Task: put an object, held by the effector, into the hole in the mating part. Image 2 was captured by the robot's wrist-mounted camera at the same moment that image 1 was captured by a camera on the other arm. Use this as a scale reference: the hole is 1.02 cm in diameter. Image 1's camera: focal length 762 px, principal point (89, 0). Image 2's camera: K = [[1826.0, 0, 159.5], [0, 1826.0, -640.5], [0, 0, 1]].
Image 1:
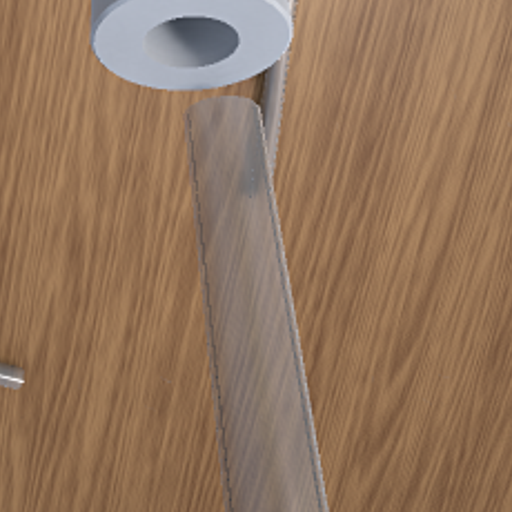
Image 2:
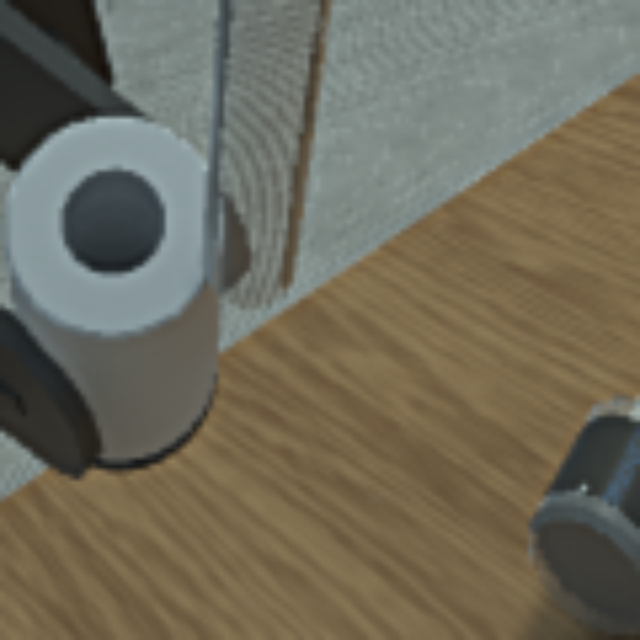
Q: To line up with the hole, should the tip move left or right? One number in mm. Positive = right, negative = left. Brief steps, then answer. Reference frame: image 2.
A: Tip at (248, 260), hole at (113, 220)
Gap along the axis ≈ 1.7 mm
Pushed straight in, it lands at (247, 268)
Its miss has a component of 134.5 px right
Scale that way ≈ 10.42 px/mm
Offset = 134.5 / 10.42 = 12.9 mm
Answer: -12.9
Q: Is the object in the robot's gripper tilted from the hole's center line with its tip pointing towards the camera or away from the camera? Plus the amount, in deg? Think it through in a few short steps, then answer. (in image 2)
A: If it were straight, the object would be seen about 23° from end-on
It's seen about 25° from end-on
Its rear end leans 25 - 23 = 2° away from the camera, so its tip points towards the camera
Answer: 2° towards
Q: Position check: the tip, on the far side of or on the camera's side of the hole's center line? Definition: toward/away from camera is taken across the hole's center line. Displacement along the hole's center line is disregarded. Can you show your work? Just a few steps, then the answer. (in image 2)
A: Image 2: tip at (248, 260), hole at (113, 220)
Image 1: tip at (221, 113), hole at (190, 43)
Let g be the gap along the axis, d the offset away from image 2's camera, and s the offset to the right in image 2
s ≈ 12.9 mm
In image 2 it looks -4.2 mm out along the axis: 0.41 g + 0.91 d - 0.07 s = -4.2
In image 1 it looks 8.5 mm out along the axis: 0.85 g - 0.28 d + 0.45 s = 8.5
Solving: g = 1.7 mm, d = -4.4 mm
Answer: camera's side
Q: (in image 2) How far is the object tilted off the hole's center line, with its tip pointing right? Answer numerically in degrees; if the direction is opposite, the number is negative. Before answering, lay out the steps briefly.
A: Tip at (248, 260)
30 mm back along its center line: (265, 92)
If it were straight, that would be at (256, 102)
The difference has a component of 9.2 px right
At about 11.92 px/mm, that's 9.2 / 11.92 = 0.8 mm
Its rear end leans asin(0.8 / 30) = 2° that way, so its tip points left
Answer: -2
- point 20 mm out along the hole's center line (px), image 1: (203, 229)
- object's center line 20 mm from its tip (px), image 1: (245, 288)
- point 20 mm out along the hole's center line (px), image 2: (108, 119)
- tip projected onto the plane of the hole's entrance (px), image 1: (220, 100)
